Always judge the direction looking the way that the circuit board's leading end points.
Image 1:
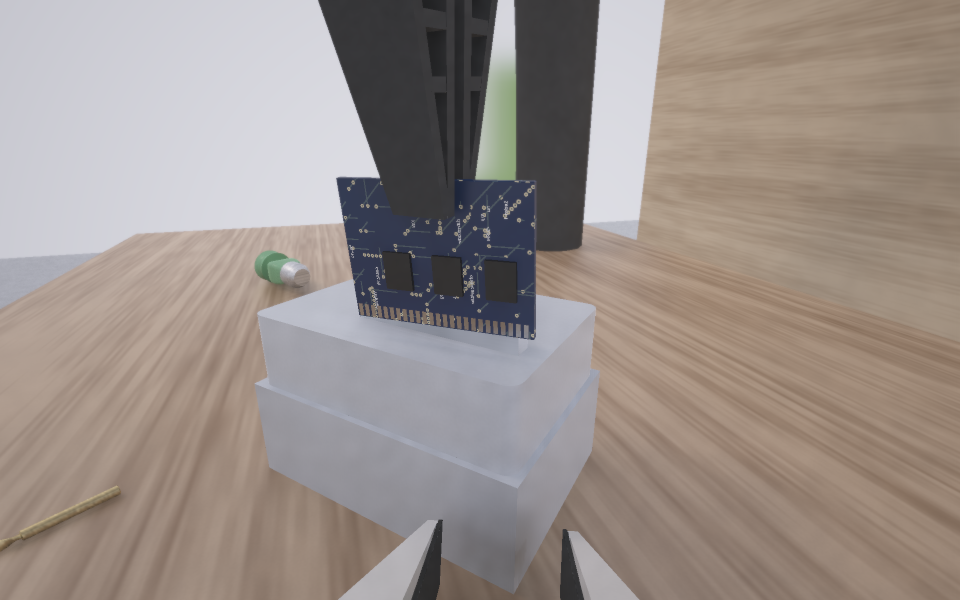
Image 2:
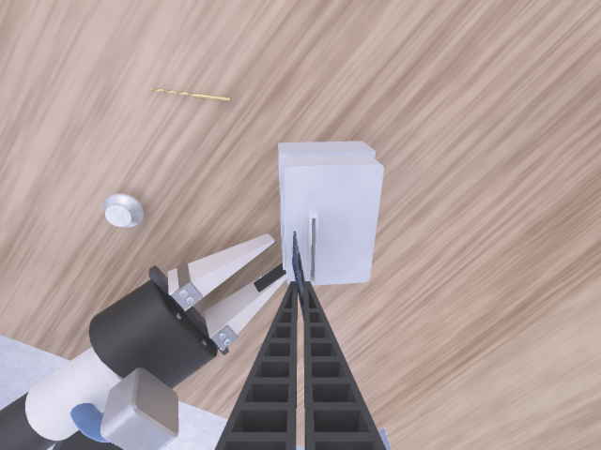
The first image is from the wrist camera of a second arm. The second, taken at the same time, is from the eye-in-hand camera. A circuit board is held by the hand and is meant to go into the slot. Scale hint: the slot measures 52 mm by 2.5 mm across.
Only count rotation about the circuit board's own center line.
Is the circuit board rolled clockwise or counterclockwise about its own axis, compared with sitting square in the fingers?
Counterclockwise
